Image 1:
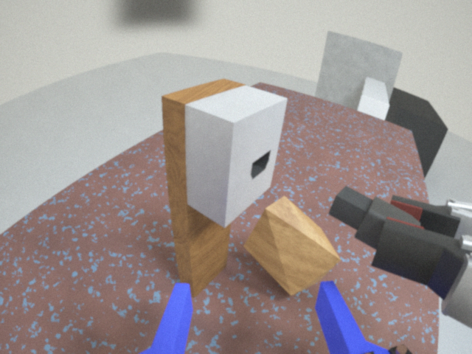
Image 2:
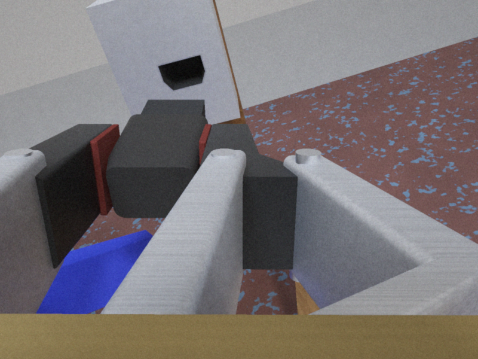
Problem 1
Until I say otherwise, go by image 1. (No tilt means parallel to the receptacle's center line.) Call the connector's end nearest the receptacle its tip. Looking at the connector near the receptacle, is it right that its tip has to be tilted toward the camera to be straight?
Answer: Yes

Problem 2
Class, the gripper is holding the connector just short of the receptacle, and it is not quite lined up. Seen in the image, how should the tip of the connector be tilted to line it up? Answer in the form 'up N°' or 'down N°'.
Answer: down 2°

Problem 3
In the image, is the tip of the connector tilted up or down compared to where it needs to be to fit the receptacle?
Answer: up

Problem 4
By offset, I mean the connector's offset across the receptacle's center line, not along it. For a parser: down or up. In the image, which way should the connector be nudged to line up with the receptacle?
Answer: down
